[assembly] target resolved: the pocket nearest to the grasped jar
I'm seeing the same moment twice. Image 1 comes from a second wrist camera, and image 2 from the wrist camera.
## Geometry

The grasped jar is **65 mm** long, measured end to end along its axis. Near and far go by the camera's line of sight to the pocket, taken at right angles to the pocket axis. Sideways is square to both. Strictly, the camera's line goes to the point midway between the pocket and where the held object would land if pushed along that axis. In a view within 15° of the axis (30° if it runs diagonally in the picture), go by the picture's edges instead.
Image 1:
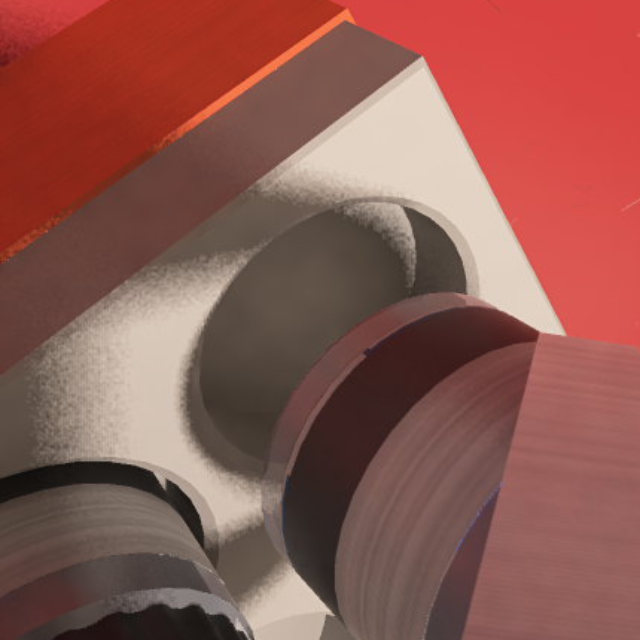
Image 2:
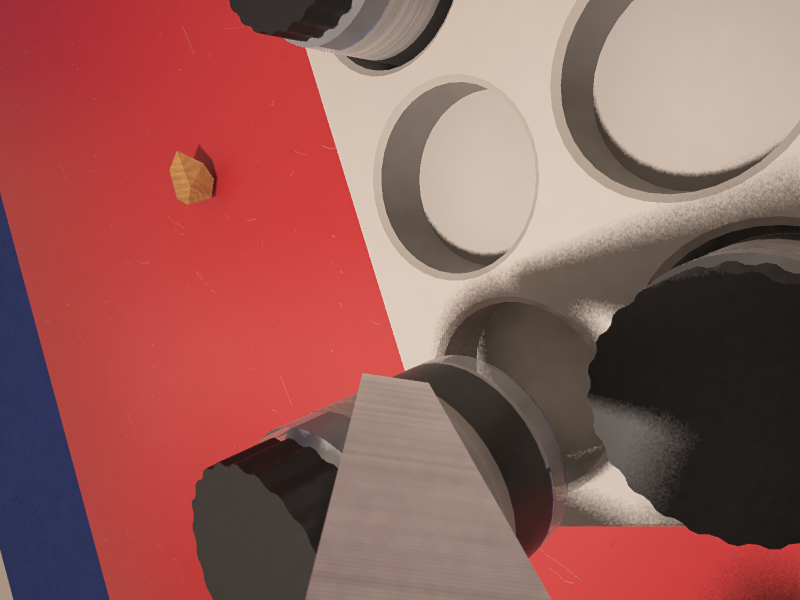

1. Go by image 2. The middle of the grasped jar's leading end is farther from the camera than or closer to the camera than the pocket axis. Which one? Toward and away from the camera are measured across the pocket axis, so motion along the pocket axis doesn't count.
closer
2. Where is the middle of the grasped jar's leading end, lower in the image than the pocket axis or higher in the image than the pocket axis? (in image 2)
lower
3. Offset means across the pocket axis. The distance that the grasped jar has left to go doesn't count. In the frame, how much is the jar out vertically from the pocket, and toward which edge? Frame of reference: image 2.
7.2 mm, toward the bottom edge
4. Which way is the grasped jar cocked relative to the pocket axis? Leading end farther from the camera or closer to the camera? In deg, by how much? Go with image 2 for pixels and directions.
closer, 5 degrees
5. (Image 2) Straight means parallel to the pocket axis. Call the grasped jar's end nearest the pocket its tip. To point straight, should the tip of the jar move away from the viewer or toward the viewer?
away
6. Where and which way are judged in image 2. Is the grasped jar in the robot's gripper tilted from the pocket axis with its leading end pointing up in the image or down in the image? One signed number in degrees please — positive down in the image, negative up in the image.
-1
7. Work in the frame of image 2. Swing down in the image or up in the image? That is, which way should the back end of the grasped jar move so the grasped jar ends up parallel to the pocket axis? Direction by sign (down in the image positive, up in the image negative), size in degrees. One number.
-1
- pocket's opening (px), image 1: (352, 341)
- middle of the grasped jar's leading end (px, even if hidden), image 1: (402, 432)
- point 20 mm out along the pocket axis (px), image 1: (405, 391)
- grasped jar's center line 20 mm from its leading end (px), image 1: (476, 490)
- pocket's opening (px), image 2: (515, 397)
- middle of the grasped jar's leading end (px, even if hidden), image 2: (478, 451)
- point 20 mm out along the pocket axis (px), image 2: (479, 418)
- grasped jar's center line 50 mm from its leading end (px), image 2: (328, 550)
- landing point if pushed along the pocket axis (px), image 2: (538, 412)
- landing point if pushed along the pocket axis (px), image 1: (314, 345)
